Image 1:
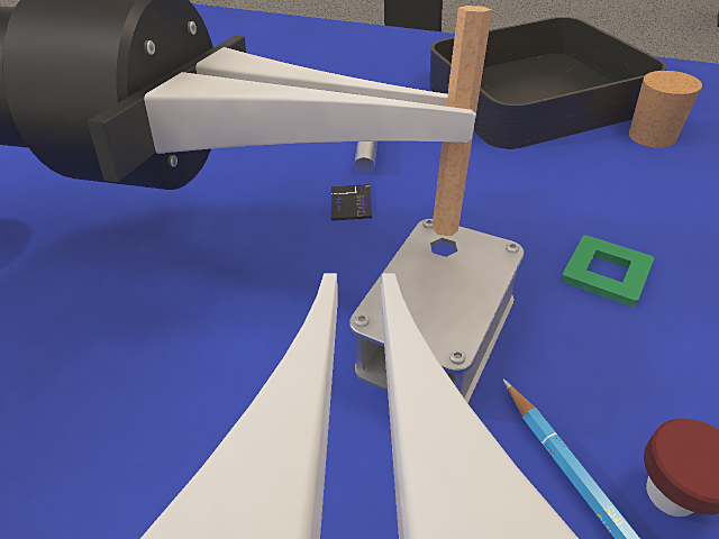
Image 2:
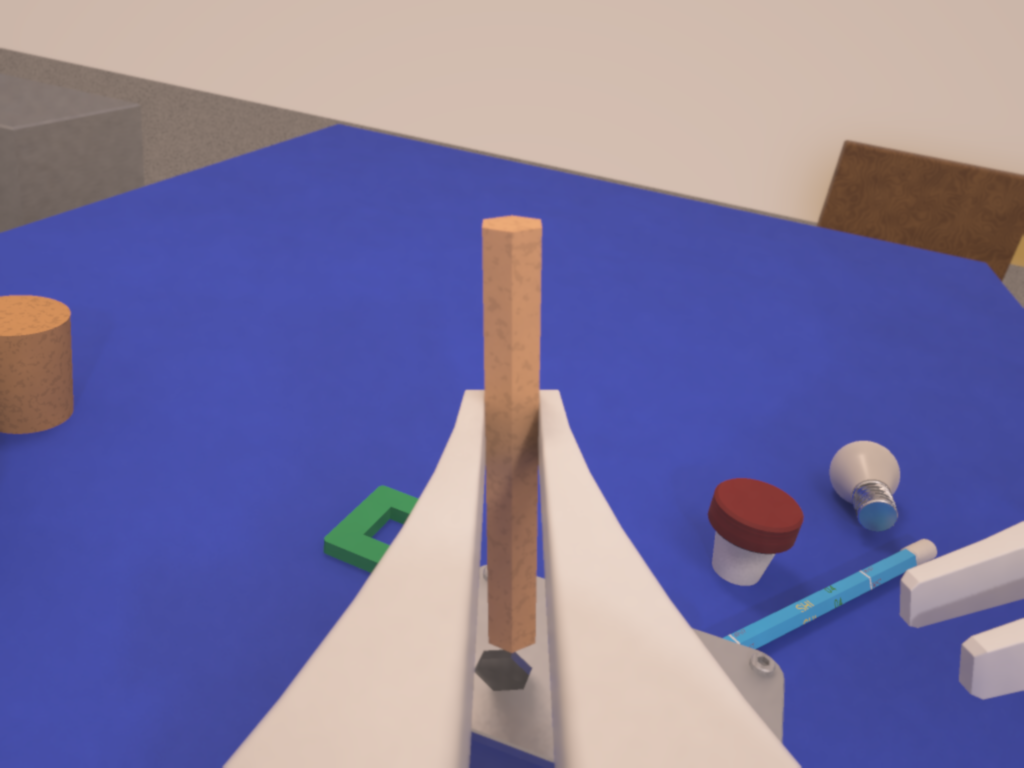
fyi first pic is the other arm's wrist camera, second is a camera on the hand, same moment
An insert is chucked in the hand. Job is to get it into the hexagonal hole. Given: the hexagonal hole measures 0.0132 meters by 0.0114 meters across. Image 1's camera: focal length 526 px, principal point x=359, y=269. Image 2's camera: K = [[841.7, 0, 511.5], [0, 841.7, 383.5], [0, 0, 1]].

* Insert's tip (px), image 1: x=444, y=229
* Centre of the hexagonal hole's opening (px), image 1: x=443, y=247
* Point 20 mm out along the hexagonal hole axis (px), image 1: x=446, y=211
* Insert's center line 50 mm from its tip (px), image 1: x=460, y=117
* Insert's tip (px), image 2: x=511, y=633
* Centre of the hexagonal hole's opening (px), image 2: x=503, y=669
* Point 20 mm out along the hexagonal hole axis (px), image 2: x=517, y=599
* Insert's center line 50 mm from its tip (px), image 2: x=511, y=423
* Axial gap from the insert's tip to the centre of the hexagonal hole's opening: 11 mm
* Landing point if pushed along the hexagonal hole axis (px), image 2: x=504, y=669
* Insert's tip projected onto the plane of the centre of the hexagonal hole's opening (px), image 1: x=443, y=247
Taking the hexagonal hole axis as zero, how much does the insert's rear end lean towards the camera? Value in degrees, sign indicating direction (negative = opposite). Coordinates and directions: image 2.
-2
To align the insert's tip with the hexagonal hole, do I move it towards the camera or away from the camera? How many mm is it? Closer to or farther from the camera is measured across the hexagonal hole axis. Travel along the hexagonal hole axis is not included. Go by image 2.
0 mm
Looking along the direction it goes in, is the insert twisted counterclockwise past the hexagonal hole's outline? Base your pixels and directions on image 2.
Yes.
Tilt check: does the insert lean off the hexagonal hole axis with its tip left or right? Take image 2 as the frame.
Right
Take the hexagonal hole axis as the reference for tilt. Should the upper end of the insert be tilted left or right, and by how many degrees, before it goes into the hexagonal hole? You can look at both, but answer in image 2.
Right, 9 degrees
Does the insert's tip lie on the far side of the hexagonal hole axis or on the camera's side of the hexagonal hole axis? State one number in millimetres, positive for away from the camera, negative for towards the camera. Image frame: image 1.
0
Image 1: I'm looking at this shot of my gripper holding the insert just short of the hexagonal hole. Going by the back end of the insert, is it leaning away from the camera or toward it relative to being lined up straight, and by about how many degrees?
Away from the camera, 9°
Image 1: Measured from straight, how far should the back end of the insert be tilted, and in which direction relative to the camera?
9°, toward the camera
